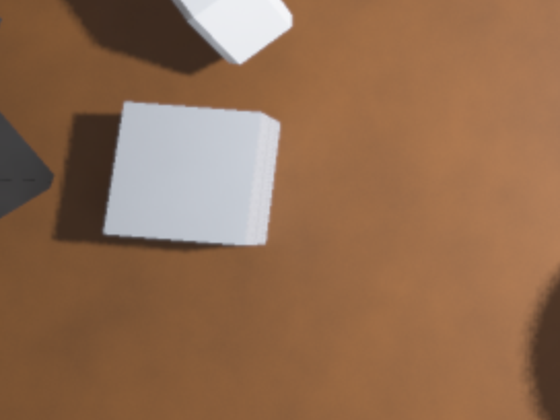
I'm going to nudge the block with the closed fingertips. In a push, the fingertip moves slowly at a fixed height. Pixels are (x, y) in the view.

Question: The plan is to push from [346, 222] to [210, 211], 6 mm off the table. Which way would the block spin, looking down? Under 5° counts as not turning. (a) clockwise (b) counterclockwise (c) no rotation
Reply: a
